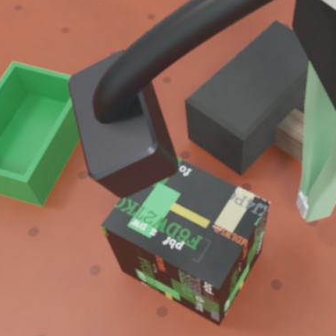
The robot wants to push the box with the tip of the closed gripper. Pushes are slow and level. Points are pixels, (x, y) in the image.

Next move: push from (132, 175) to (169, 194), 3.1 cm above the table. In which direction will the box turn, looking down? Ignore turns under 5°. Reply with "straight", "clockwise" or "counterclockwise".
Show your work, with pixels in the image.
In the image, it goes mostly right.
The center of mass is at (189, 239).
The push's line passes above the center of mass.
Pushing right, above the center of mass, turns it clockwise.
Answer: clockwise
